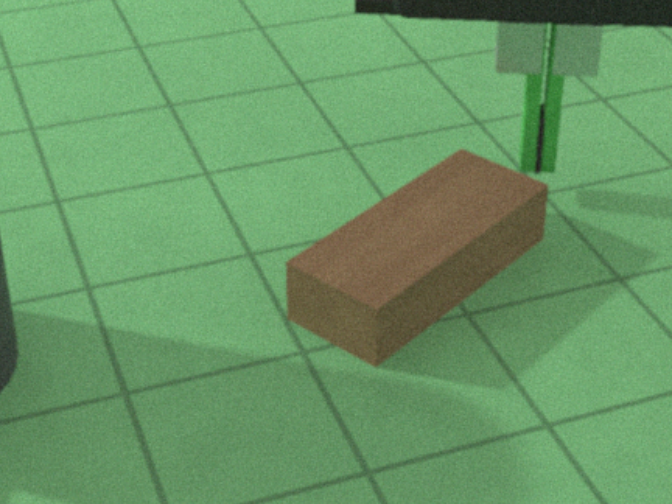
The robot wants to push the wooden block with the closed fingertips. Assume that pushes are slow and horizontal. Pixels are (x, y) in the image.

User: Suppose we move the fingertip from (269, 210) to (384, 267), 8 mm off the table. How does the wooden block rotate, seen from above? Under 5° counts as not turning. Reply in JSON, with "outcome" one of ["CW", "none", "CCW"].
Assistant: {"outcome": "CCW"}
